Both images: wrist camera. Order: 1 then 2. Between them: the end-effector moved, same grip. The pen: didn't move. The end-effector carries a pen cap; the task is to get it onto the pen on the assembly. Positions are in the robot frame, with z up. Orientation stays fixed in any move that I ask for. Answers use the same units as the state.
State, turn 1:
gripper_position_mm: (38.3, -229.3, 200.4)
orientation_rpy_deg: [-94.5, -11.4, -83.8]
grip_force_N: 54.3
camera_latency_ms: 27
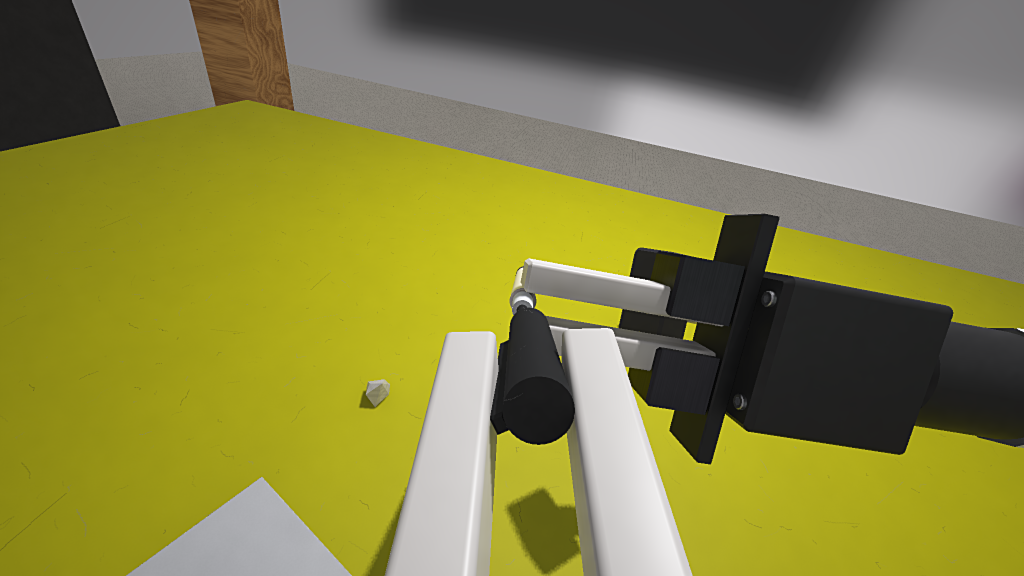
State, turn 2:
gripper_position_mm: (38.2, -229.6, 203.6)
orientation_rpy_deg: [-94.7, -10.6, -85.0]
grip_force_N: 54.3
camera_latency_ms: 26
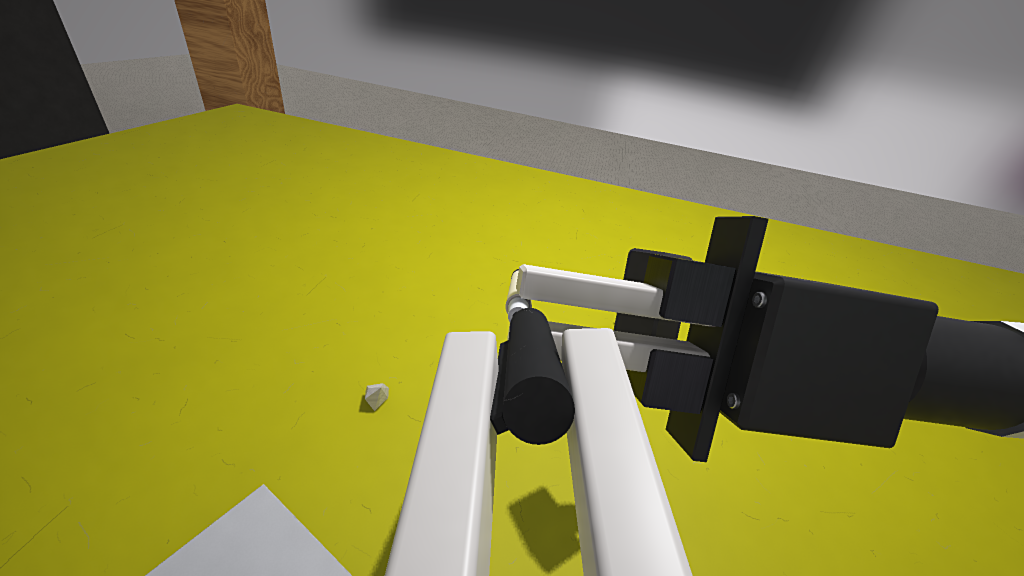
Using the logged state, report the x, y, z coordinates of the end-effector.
(38.2, -229.6, 203.6)
